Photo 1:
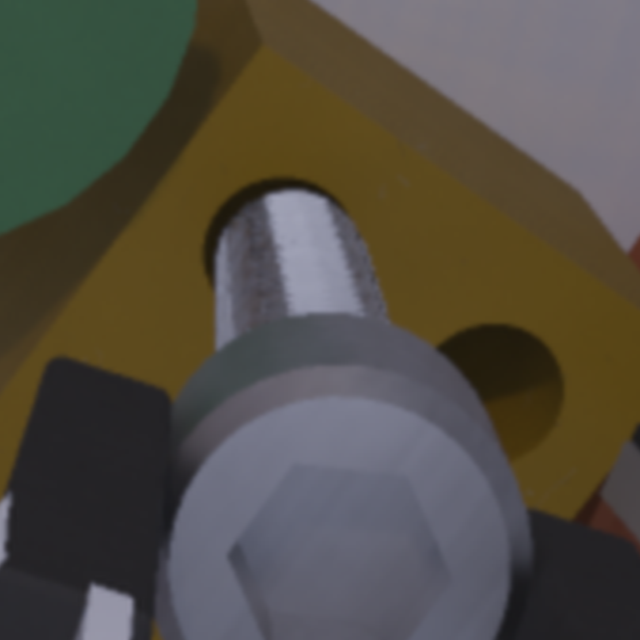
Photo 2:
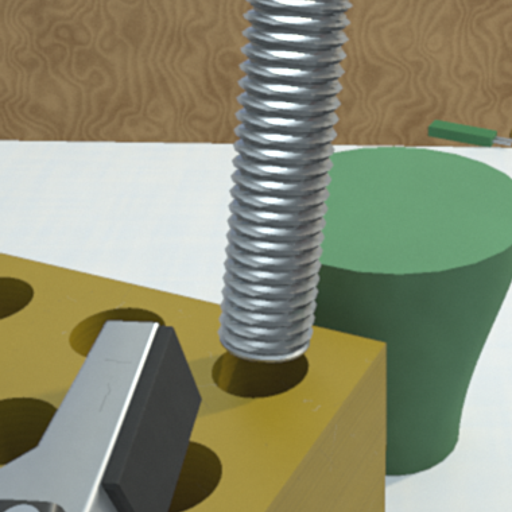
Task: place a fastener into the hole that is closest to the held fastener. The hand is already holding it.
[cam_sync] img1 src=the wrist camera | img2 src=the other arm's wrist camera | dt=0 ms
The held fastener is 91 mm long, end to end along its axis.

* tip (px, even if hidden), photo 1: (291, 262)
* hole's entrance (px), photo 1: (280, 251)
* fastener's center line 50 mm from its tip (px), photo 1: (312, 391)
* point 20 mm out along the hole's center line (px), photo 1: (303, 324)
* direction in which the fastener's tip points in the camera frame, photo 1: [0.00, -0.03, 1.00]
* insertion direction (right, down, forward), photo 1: [-0.09, -0.19, 0.98]
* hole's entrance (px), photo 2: (260, 368)
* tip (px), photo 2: (264, 341)
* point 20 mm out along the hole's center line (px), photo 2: (252, 271)
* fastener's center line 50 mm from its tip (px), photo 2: (293, 56)
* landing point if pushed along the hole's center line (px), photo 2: (266, 369)
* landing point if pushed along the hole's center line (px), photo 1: (285, 242)

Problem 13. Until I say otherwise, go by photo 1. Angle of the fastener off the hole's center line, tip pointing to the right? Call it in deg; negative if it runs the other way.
2

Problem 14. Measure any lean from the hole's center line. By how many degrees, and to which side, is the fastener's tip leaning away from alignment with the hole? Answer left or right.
2 degrees, right

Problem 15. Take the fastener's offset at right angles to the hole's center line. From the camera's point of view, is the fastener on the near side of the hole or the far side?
The near side.

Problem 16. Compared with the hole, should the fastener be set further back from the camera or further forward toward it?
Further back

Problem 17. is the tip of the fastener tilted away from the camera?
yes

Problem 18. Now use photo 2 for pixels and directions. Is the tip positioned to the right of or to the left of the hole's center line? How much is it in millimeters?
right, 1 mm
